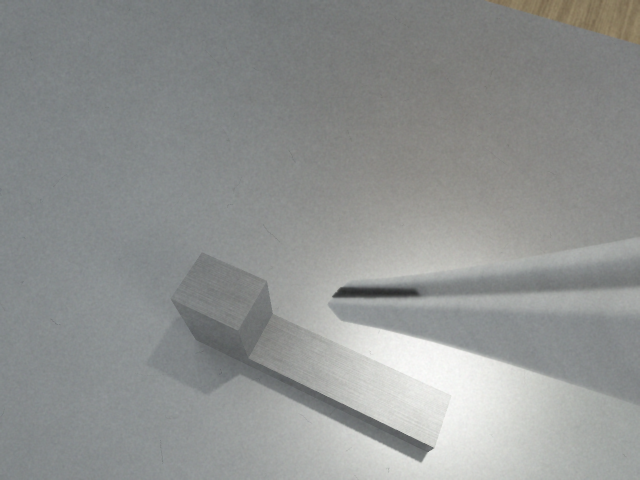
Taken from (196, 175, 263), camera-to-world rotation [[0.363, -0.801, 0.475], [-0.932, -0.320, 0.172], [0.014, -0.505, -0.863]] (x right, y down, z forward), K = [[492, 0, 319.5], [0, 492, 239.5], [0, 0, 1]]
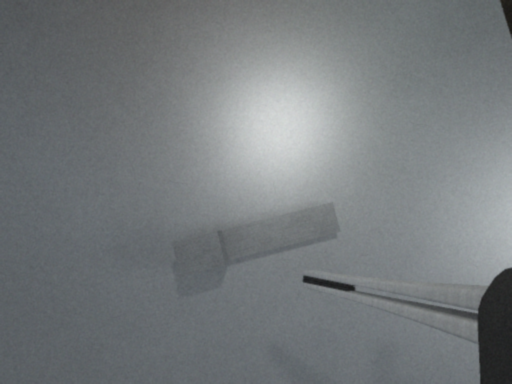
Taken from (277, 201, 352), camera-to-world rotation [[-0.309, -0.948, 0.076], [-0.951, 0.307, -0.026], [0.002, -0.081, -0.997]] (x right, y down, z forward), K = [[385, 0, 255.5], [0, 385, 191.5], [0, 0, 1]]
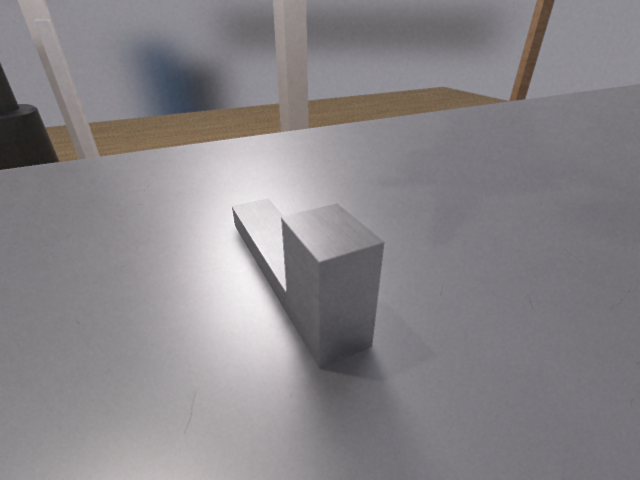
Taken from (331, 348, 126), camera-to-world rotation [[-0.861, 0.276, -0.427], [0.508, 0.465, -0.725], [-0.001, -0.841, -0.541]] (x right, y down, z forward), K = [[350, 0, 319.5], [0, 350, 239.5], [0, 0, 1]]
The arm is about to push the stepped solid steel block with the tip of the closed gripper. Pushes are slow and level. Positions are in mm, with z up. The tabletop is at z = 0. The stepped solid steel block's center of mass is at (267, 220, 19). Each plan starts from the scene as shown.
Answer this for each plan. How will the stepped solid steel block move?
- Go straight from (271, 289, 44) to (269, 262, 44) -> It slides along with almost no turn.
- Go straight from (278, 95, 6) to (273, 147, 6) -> It slides along with almost no turn.
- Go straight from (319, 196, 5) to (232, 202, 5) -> It slides, and turns clockwise by about 45° (seen from above).
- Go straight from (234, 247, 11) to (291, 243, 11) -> It slides, and turns clockwise by about 30° (seen from above).
